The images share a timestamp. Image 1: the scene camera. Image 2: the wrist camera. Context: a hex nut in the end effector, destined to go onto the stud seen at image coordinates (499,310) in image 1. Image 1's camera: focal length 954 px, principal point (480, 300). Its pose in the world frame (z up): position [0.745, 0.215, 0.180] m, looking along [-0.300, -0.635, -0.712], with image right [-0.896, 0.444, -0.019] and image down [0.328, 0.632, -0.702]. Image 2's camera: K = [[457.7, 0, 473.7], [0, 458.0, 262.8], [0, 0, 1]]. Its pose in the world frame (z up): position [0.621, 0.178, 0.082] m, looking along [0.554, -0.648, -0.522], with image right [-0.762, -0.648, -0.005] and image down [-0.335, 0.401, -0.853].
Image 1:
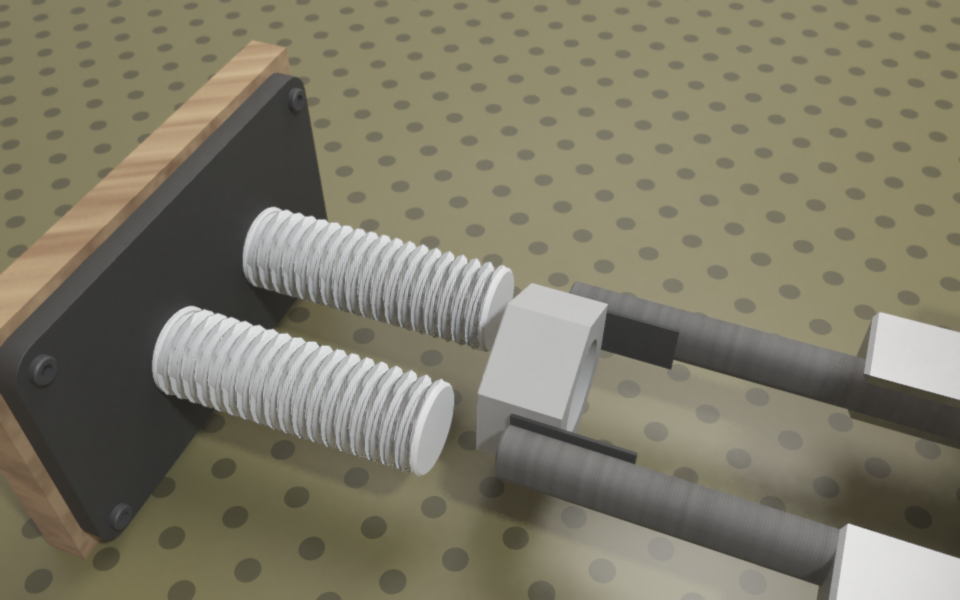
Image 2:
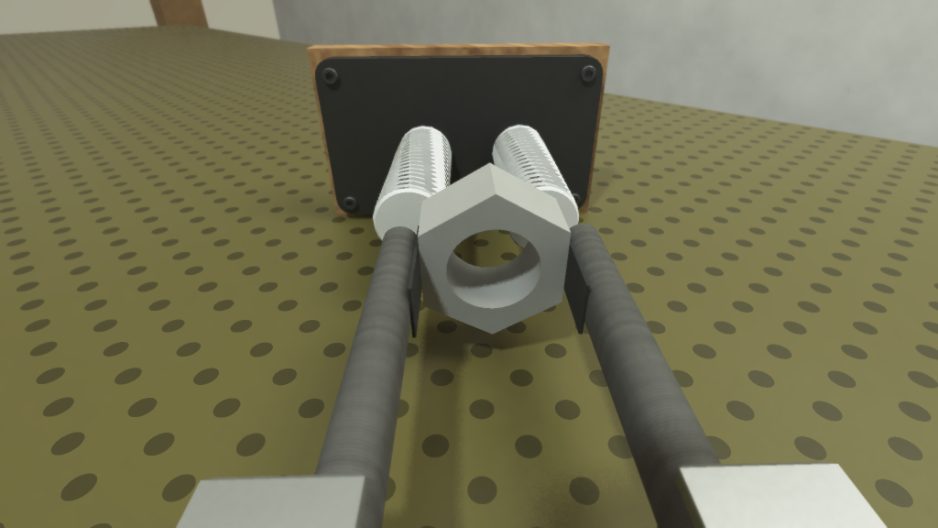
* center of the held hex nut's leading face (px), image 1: (503, 364)
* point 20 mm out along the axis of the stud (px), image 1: (586, 334)
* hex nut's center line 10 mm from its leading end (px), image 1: (549, 378)
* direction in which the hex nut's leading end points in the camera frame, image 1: [-0.93, -0.26, 0.24]
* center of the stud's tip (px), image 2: (543, 222)
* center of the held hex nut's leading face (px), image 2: (488, 232)
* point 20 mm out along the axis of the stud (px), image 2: (556, 261)
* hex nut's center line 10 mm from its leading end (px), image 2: (491, 254)
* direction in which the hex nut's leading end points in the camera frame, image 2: [-0.04, -0.55, 0.83]
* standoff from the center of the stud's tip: 6.6 mm
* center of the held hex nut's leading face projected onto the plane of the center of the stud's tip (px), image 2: (487, 221)
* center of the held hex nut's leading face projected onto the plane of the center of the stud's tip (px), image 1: (474, 356)
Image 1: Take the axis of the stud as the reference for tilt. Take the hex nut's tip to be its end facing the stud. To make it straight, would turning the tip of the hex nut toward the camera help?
No
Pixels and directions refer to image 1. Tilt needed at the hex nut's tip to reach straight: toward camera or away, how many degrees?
Away, 2°
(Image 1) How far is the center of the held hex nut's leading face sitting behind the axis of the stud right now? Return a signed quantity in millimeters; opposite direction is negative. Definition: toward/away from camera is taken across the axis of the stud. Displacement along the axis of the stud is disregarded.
-10.0
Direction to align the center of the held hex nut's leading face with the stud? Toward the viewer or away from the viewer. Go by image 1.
away
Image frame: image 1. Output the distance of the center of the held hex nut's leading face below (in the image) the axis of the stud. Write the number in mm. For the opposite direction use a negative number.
10.9
